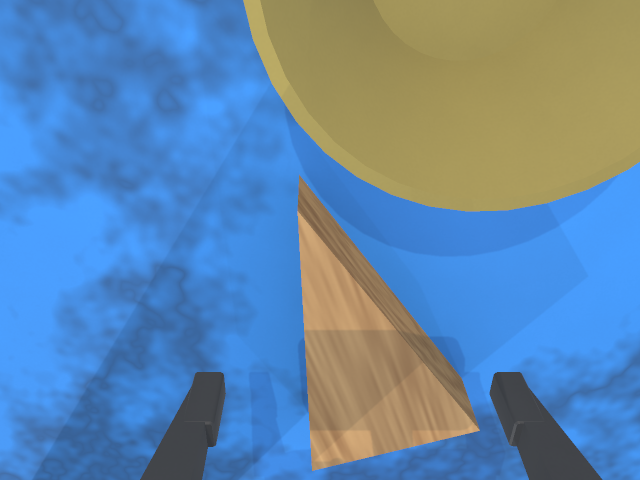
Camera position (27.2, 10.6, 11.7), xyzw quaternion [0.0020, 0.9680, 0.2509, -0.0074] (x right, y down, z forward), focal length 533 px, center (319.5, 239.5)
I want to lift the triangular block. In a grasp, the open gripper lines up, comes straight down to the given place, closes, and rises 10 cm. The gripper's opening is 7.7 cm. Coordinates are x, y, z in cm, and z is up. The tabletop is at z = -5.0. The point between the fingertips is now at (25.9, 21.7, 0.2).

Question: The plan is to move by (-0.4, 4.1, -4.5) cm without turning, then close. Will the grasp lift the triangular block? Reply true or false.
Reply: false

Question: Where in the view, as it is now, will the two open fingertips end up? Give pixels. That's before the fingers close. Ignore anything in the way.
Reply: (259, 379) and (451, 379)

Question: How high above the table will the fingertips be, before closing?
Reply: 0.8 cm

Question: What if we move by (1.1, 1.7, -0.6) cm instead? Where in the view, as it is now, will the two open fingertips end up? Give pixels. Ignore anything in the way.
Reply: (196, 410) and (440, 410)

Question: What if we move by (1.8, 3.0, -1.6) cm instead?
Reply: (185, 416) and (410, 416)

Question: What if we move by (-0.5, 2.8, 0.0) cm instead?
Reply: (249, 449) and (493, 448)

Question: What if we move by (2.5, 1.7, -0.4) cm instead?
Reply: (151, 415) and (398, 415)
